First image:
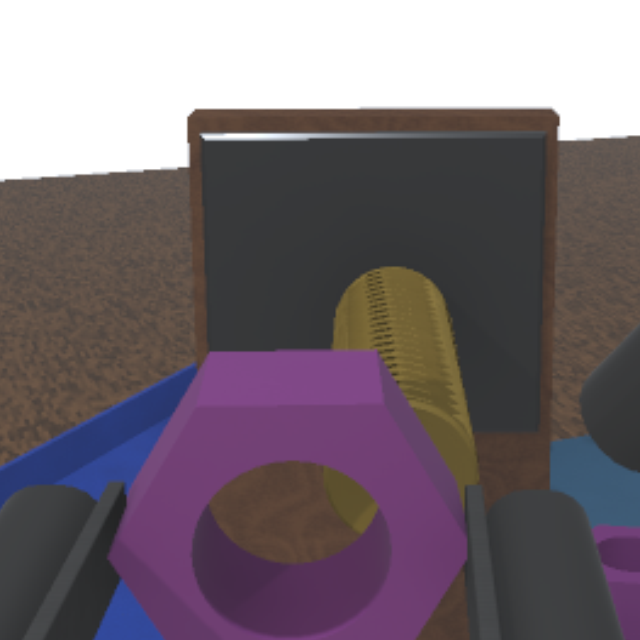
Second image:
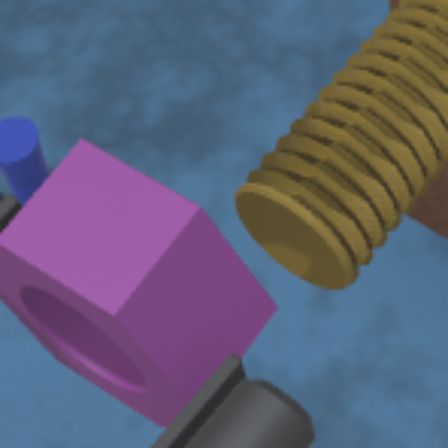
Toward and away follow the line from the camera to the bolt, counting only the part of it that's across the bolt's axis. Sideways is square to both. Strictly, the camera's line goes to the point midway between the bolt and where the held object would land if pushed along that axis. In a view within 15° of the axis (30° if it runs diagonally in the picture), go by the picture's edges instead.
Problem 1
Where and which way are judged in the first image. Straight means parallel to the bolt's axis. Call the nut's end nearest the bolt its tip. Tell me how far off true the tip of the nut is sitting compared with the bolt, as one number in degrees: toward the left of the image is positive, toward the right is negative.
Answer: 2°
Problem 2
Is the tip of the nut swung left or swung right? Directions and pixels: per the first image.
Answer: It's swung left.
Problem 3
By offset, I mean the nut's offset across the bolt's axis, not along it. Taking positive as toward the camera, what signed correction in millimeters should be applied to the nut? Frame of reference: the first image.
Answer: -4.1 mm
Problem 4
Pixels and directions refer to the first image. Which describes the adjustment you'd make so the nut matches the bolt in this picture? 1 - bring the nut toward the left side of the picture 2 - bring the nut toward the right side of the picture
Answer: 2
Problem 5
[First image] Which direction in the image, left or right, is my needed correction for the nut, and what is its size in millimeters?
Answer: Right, 15.0 mm
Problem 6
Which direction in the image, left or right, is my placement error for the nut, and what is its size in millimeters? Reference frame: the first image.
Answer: Left, 15.0 mm
